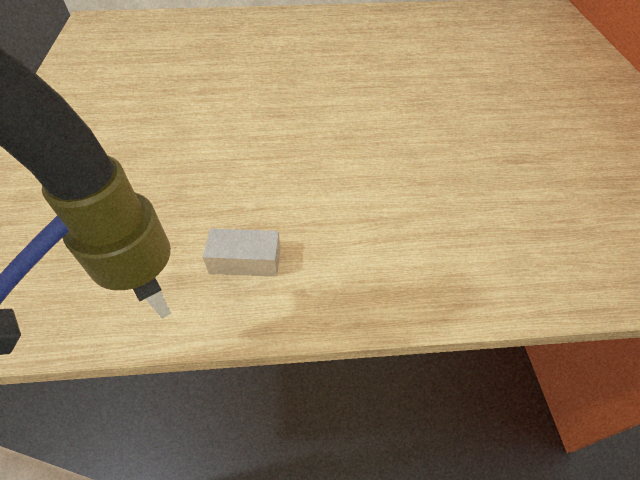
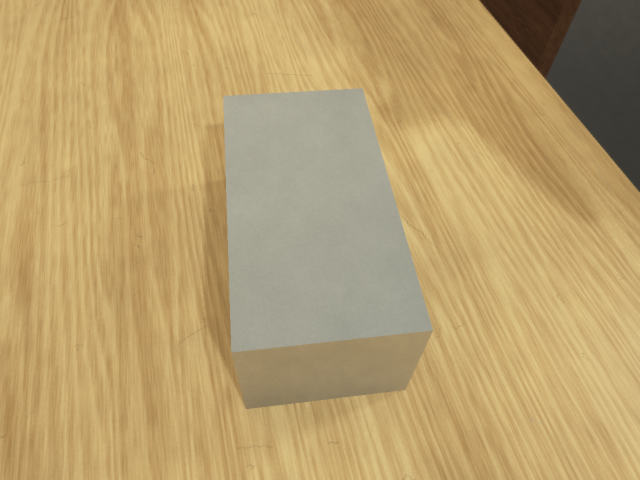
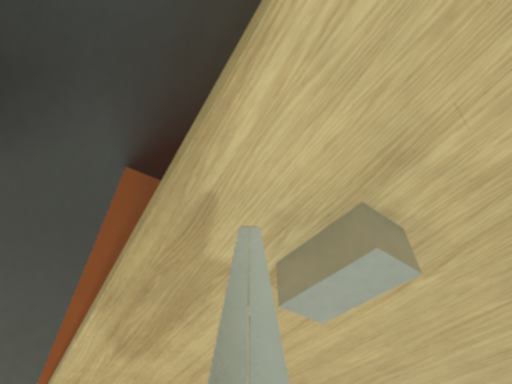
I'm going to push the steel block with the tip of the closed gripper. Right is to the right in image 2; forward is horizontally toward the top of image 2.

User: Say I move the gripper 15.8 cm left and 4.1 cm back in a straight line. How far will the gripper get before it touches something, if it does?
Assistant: All the way
